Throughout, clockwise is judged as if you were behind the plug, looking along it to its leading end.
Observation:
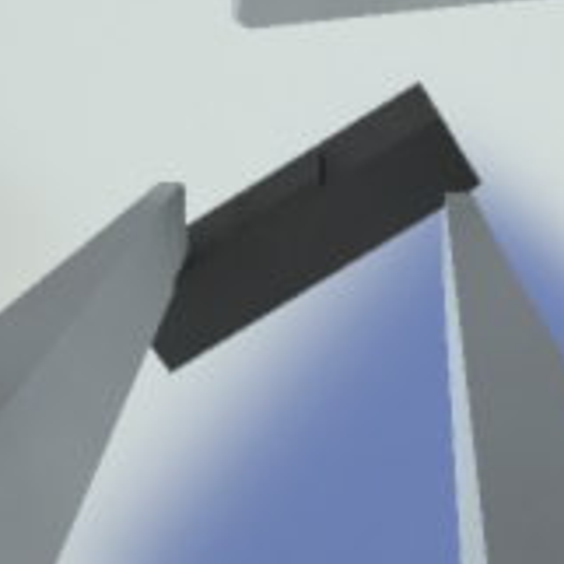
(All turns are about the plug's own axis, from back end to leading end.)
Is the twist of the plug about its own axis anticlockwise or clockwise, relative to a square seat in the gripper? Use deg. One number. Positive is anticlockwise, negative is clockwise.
32
